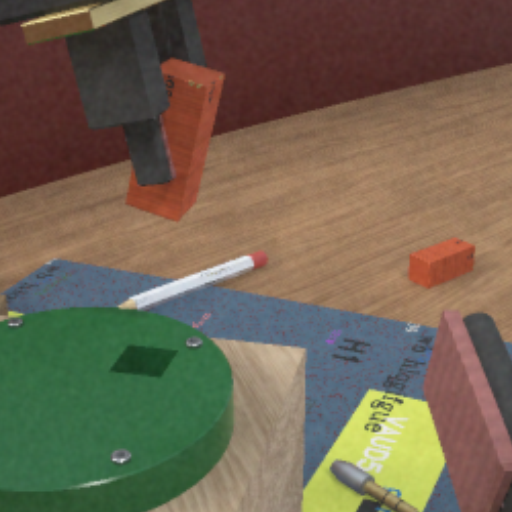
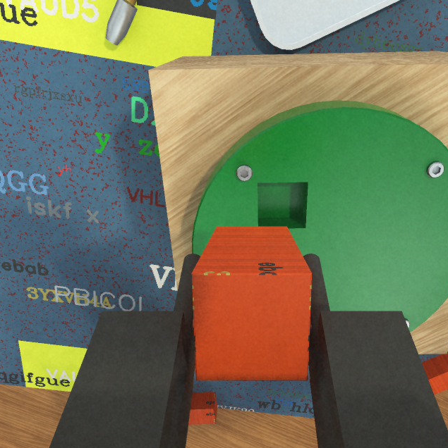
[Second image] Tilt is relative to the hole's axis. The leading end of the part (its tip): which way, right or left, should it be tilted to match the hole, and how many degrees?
Right, 2°
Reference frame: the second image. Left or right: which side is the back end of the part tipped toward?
Right
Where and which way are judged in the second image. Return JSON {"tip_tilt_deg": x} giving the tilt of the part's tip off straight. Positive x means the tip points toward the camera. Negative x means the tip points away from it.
{"tip_tilt_deg": -15}
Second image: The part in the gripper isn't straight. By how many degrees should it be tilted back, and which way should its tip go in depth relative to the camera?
15°, tip toward the camera
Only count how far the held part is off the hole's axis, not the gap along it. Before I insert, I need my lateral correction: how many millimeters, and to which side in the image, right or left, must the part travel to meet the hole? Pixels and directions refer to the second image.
11 mm, right
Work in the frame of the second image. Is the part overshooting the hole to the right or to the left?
left
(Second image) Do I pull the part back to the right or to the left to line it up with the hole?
right
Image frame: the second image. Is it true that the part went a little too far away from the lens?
No
